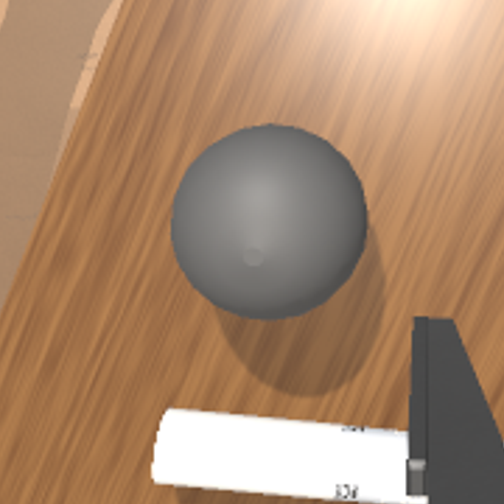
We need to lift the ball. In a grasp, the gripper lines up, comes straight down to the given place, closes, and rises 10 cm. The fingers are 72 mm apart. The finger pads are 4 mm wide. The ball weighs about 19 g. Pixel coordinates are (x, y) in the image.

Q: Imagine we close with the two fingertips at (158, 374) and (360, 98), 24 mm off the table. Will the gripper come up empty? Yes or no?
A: No
